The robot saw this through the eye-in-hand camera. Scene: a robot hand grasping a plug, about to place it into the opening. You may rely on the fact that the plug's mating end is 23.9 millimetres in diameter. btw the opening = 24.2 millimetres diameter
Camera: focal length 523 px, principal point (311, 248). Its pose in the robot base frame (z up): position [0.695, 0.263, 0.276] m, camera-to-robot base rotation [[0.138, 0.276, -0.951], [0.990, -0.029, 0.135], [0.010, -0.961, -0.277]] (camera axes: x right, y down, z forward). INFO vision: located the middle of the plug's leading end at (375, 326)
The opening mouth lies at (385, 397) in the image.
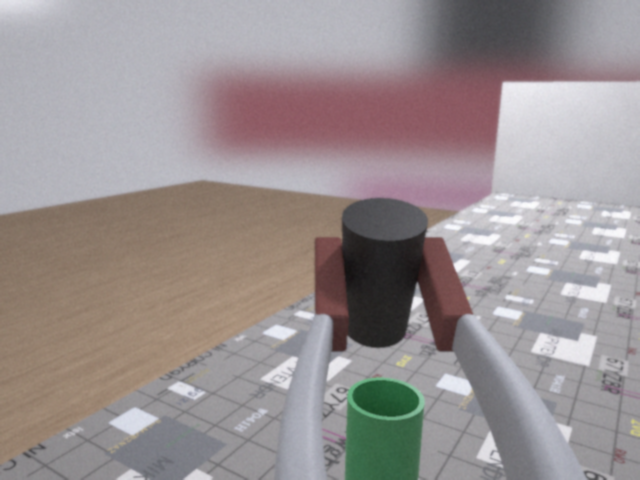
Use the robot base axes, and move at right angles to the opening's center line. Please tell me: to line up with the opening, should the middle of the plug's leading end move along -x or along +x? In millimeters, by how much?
-x, 2.5 mm
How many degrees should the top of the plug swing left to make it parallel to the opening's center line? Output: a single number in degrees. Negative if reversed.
2
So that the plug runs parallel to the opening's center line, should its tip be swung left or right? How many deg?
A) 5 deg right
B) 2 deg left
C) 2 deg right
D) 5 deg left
C
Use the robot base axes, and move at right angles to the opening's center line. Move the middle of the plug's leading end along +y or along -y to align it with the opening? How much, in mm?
+y, 5.9 mm
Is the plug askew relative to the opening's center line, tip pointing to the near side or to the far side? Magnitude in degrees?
Far side, 17 deg
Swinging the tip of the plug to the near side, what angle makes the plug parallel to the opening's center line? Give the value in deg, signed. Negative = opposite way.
17
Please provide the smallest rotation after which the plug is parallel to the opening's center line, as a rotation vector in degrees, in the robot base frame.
[-3, -17, 0]
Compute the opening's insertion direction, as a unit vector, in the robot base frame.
[0.00, 0.00, -1.00]
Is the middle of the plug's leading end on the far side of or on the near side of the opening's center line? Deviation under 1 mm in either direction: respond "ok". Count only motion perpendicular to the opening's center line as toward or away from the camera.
Near side
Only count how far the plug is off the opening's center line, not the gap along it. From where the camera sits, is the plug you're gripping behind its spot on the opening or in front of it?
In front
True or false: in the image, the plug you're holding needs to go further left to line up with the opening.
False
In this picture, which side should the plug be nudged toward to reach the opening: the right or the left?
It should be nudged toward the right.
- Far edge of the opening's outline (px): (386, 380)
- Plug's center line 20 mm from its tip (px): (379, 278)
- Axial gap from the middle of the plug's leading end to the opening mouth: 29.4 mm
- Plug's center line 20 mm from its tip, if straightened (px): (377, 270)
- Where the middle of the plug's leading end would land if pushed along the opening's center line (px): (371, 402)
